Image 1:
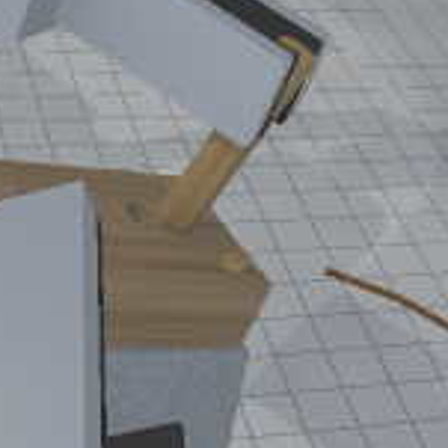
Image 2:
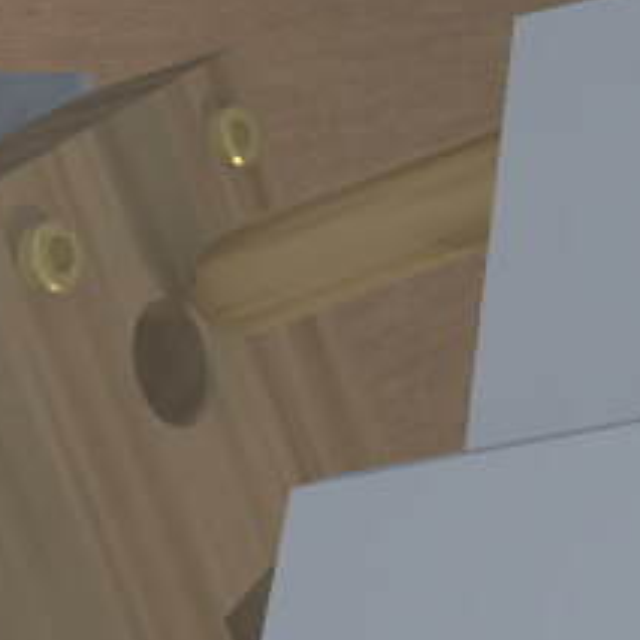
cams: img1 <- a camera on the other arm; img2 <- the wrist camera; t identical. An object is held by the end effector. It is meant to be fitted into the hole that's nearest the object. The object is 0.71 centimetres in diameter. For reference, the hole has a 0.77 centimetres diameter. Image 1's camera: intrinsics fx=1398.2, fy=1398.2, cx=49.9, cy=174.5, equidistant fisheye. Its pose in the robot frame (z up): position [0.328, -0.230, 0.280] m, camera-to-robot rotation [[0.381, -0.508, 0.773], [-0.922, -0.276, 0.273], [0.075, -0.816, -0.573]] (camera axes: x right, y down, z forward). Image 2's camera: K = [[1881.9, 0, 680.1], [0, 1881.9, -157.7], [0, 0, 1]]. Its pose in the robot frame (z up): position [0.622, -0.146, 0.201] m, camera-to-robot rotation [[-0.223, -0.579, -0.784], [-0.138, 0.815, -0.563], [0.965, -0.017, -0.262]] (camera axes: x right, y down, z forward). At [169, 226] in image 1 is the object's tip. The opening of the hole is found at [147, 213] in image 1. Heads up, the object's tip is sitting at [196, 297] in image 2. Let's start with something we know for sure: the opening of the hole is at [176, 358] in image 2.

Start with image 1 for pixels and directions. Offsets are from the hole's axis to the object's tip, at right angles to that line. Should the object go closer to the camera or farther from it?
Farther
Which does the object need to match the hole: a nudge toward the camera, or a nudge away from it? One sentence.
It needs a nudge away from the camera.
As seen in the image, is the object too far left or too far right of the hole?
Too far right
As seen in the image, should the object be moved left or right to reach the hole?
Left
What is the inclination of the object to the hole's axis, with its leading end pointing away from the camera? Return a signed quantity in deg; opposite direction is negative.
8
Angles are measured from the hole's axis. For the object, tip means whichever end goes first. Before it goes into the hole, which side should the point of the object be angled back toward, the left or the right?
It should be angled back toward the right.
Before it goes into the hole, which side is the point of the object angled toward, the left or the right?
It's angled toward the left.
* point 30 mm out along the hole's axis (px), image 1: [214, 63]
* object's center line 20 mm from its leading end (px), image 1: [229, 144]
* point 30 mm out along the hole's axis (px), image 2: [601, 247]
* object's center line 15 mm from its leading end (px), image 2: [407, 217]
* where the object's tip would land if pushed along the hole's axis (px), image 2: [193, 298]
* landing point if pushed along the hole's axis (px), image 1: [168, 227]
